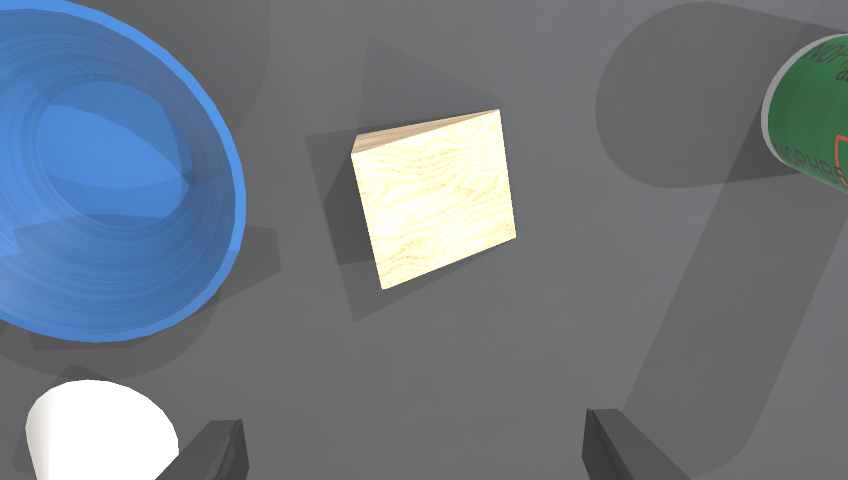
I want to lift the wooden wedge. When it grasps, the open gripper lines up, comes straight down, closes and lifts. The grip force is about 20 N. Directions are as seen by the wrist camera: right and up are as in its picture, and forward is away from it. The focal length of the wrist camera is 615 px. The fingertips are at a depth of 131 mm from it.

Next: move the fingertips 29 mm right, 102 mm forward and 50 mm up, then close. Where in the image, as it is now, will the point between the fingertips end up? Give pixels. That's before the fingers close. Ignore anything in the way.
[494, 218]

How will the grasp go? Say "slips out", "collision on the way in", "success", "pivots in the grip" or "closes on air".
collision on the way in
